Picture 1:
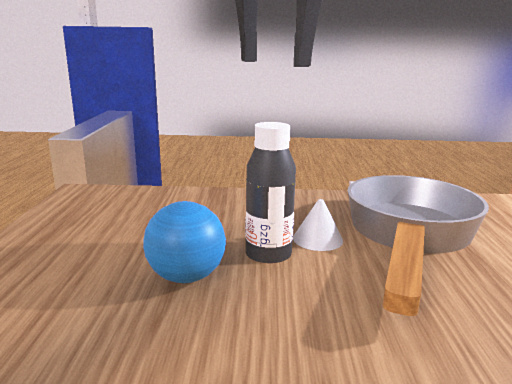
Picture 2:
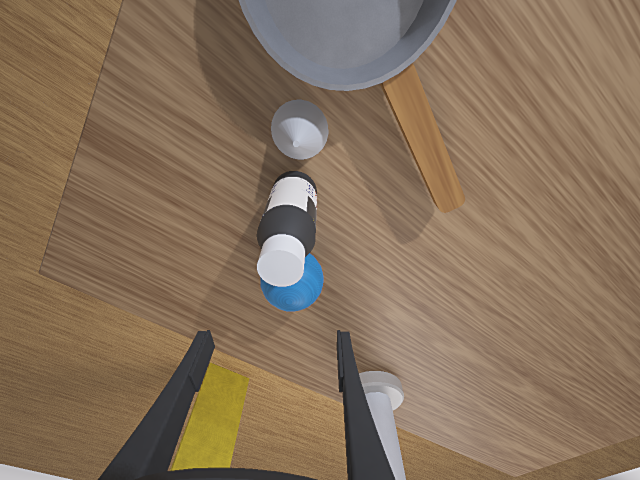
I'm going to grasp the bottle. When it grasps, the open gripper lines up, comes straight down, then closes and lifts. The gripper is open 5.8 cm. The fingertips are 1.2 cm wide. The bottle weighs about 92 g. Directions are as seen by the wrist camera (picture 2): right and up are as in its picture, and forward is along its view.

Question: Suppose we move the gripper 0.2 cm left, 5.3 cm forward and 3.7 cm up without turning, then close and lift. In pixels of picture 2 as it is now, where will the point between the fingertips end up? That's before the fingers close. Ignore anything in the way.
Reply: (283, 252)

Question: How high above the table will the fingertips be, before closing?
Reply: 9.6 cm

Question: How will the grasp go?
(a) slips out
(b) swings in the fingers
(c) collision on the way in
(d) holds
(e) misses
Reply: d

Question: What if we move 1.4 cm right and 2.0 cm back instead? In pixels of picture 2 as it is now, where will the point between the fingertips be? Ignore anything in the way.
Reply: (301, 355)

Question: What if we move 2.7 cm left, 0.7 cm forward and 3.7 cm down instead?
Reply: (221, 408)

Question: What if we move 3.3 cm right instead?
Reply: (344, 338)

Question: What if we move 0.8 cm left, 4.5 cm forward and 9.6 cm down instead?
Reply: (273, 467)

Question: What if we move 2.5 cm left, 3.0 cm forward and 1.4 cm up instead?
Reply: (240, 295)

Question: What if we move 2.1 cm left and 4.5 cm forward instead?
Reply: (252, 313)

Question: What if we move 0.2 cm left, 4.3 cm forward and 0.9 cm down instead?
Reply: (282, 329)

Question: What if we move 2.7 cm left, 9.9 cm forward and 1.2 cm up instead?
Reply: (261, 281)
